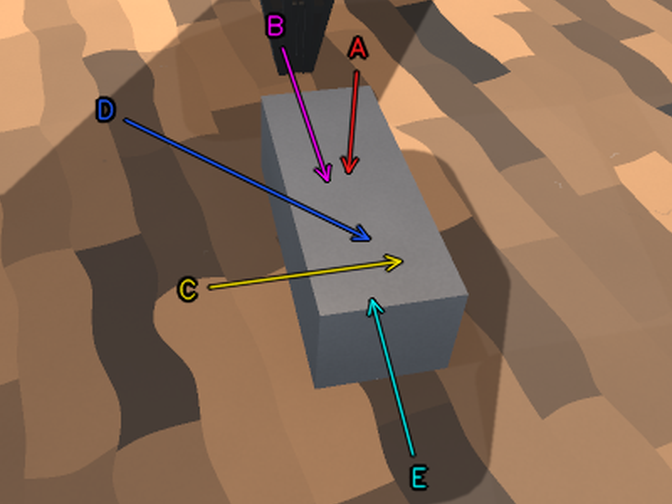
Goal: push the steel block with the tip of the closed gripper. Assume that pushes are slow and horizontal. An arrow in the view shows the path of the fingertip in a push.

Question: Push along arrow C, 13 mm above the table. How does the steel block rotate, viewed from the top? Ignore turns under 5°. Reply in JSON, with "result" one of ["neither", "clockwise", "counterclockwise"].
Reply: {"result": "counterclockwise"}
